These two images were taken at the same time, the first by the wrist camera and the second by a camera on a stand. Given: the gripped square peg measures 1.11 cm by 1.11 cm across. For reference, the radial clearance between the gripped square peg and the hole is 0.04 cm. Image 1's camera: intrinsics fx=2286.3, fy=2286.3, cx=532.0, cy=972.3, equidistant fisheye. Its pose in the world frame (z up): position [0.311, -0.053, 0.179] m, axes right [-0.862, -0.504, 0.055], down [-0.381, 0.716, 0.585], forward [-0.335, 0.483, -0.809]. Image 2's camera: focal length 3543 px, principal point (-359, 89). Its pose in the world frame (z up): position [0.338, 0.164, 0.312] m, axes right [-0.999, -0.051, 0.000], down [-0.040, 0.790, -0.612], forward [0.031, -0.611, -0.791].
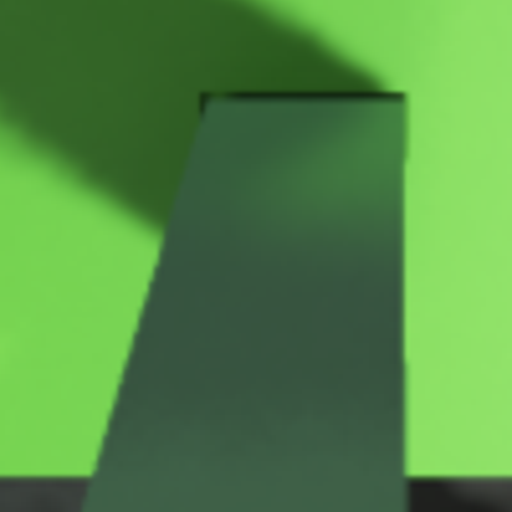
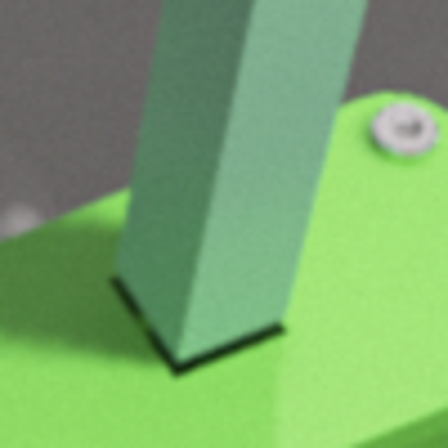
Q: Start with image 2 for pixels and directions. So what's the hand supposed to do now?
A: It's lined up and straight, so slide it straight in.
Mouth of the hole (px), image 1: (302, 189)
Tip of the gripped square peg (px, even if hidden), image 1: (304, 188)
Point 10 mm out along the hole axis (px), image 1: (295, 240)
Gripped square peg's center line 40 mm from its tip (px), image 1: (270, 452)
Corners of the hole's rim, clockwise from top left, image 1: (198, 91), (407, 92), (402, 286), (200, 285)
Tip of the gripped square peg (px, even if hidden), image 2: (199, 295)
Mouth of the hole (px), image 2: (198, 306)
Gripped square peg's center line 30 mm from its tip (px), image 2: (243, 91)
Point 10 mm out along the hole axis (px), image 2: (212, 241)
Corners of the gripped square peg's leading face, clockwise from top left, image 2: (122, 273), (219, 234), (276, 318), (178, 357)
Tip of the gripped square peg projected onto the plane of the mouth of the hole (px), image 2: (197, 302)
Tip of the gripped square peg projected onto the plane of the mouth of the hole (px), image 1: (305, 183)
